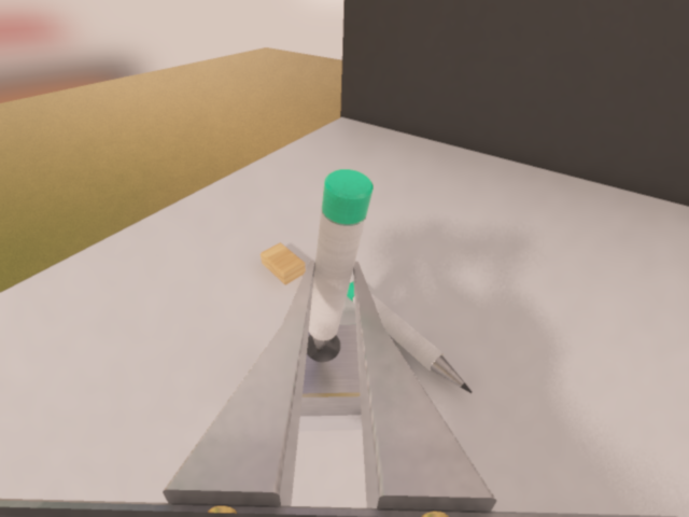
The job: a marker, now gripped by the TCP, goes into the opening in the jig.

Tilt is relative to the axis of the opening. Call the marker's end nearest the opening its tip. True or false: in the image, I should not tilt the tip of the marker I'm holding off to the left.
True

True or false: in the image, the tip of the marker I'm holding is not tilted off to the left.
False

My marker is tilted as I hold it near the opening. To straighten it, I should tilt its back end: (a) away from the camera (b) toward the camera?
a

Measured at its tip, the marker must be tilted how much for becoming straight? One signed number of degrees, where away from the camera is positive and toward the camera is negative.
-5°

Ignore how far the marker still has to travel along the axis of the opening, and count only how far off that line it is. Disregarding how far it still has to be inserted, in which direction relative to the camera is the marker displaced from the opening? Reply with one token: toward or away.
toward

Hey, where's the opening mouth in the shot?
(322, 345)

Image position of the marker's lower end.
(318, 351)

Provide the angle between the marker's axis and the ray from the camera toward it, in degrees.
26 degrees

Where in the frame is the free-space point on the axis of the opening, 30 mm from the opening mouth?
(322, 319)

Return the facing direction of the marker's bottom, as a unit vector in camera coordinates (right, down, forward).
[-0.11, 0.68, 0.73]

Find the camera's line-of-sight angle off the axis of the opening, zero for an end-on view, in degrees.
31 degrees

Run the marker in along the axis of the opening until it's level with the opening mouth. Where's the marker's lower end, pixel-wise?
(318, 352)
